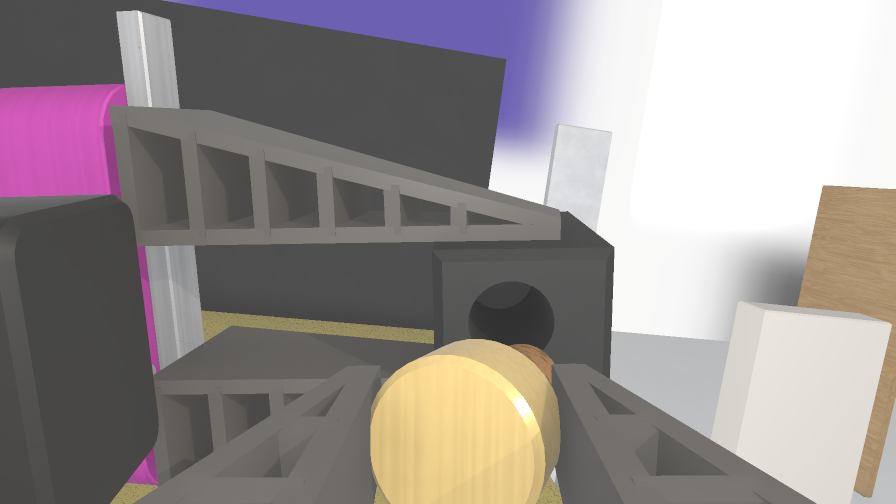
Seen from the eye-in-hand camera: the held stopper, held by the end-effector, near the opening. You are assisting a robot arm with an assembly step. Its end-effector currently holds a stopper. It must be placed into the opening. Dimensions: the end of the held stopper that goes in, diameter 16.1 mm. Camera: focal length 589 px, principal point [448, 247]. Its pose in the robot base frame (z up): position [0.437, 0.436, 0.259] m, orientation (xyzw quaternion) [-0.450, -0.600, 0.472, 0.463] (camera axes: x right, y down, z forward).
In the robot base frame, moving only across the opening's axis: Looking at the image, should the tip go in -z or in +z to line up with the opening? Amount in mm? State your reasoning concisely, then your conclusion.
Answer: Move right ≈ 0.4 mm, along [-0.12, 0.92, 0.37]
Move away from the camera ≈ -6.7 mm, along [-0.12, 0.36, -0.93]
z: 0.4 × 0.37 + -6.7 × -0.93 = 6.4 mm
Answer: 6.4 mm +z
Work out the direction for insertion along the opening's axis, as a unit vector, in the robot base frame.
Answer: [-0.99, -0.15, 0.07]
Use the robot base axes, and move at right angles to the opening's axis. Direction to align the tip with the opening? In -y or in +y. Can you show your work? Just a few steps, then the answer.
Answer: Move right ≈ 0.4 mm, along [-0.12, 0.92, 0.37]
Move away from the camera ≈ -6.7 mm, along [-0.12, 0.36, -0.93]
y: 0.4 × 0.92 + -6.7 × 0.36 = -2.0 mm
Answer: -y
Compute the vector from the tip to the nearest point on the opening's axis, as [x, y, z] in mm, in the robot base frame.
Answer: [0.8, -2.0, 6.4]
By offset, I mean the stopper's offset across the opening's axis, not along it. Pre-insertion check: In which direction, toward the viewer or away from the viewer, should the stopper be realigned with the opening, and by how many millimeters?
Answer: Toward the viewer, 6.7 mm
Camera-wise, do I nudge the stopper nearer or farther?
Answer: nearer
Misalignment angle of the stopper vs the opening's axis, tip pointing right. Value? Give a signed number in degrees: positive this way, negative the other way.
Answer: 17
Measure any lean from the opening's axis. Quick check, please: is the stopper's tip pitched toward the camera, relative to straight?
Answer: No
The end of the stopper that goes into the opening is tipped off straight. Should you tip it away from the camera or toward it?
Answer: toward
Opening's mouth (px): [511, 323]
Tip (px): [523, 380]
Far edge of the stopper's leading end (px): [529, 417]
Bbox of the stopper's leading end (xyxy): [487, 343, 559, 417]
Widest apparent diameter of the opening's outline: 86 px
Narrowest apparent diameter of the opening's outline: 82 px
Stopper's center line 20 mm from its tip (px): [489, 412]
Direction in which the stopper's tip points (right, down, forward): [0.36, -0.02, 0.93]
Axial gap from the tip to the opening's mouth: 11.5 mm
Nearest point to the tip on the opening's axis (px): [516, 344]
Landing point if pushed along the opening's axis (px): [517, 355]
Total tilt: 22°
